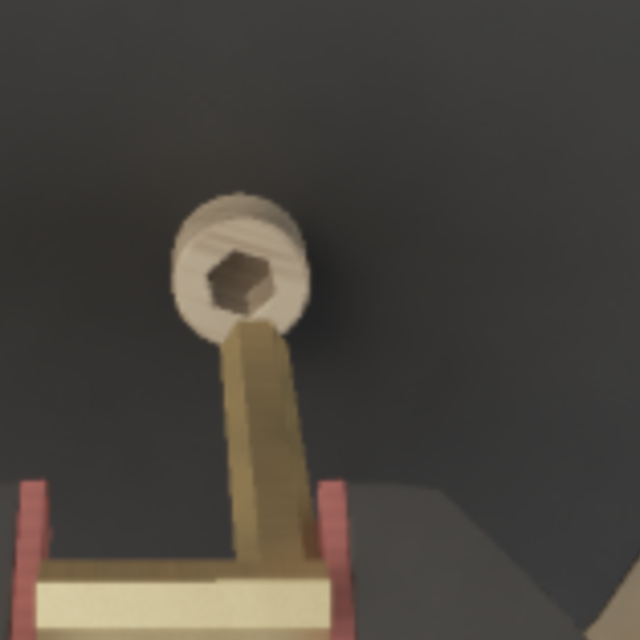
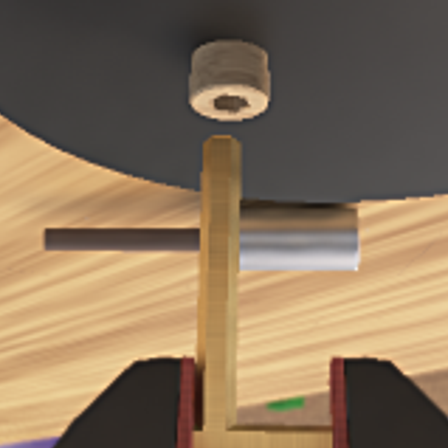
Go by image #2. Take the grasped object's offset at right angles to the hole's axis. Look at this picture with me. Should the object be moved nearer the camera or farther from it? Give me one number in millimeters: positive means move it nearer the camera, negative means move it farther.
-2.5 mm
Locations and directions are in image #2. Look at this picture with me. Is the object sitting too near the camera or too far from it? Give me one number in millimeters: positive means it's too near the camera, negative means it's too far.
+2.5 mm
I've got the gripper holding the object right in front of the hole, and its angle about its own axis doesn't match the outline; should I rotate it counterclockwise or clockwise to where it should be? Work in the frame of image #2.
Rotate it 18° clockwise.
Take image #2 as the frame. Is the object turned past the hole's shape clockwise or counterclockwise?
counterclockwise
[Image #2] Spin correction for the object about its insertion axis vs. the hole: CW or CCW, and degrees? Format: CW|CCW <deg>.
CW 18
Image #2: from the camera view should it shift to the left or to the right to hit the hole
to the right
